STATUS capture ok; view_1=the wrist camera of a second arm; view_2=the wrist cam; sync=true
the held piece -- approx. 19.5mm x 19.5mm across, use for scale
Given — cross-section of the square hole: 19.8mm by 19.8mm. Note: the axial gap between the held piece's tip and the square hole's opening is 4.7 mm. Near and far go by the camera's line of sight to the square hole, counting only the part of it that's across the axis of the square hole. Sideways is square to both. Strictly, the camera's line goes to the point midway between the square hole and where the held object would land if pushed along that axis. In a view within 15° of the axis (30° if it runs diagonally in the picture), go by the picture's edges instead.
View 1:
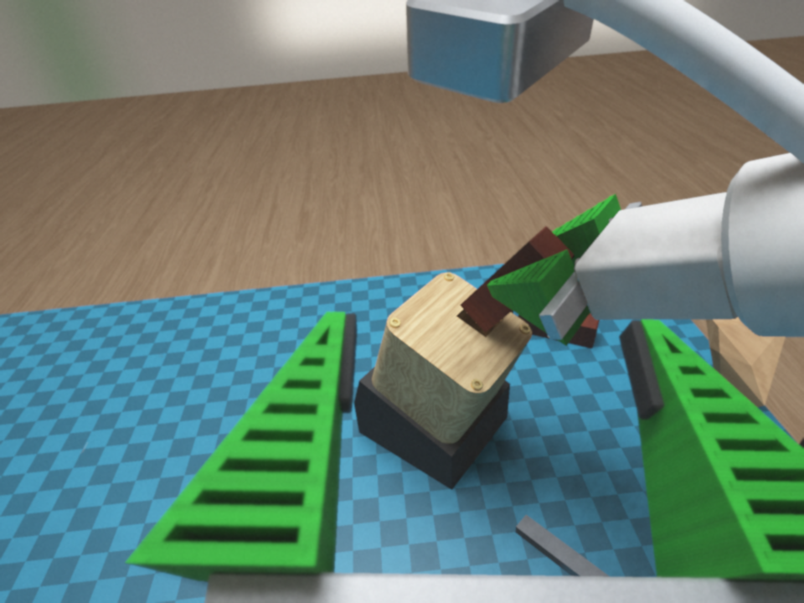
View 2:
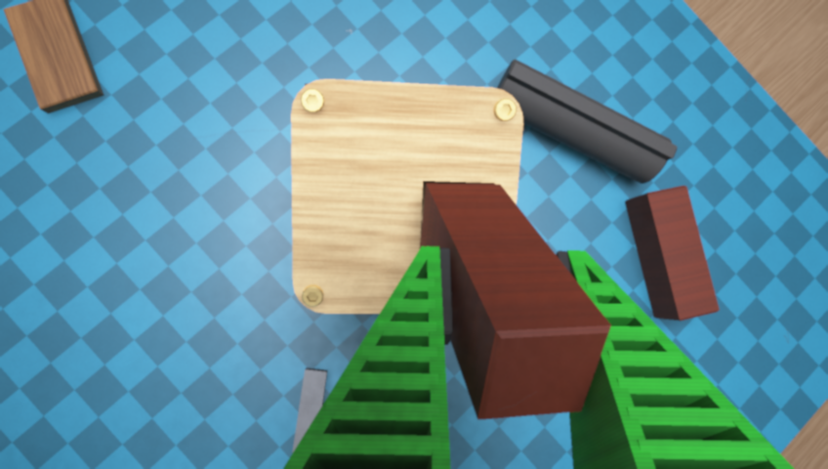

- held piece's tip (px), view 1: (480, 310)
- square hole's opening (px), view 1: (480, 317)
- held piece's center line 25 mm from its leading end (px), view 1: (508, 286)
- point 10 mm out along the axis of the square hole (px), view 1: (485, 305)
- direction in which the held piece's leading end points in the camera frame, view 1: [-0.46, 0.50, 0.73]
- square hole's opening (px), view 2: (456, 217)
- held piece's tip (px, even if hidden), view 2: (458, 216)
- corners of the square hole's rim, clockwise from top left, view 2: (422, 180), (494, 182), (489, 253), (419, 251)
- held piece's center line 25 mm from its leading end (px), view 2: (485, 267)
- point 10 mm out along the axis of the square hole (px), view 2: (464, 224)
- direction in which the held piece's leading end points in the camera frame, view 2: [-0.17, -0.49, 0.86]
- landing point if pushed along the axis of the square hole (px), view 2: (454, 213)
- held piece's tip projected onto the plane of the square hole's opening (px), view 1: (477, 316)
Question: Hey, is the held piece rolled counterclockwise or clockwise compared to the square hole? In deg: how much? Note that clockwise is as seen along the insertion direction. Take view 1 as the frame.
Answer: 0.0°
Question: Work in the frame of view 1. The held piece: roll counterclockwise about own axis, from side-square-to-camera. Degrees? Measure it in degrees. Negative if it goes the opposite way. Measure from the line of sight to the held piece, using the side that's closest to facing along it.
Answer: 2.2
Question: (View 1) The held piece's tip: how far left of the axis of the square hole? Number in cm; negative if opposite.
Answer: 0.1
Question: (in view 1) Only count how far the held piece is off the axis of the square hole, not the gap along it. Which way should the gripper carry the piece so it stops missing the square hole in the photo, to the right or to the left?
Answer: It should carry it to the right.
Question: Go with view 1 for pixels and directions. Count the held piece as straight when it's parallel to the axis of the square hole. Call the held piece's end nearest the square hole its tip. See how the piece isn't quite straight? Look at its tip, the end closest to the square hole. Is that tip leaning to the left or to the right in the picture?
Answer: Left
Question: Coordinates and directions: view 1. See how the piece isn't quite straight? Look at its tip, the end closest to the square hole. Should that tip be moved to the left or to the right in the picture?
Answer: Right
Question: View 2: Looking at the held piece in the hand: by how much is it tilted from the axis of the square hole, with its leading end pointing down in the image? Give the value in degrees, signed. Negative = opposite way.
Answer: -17.2
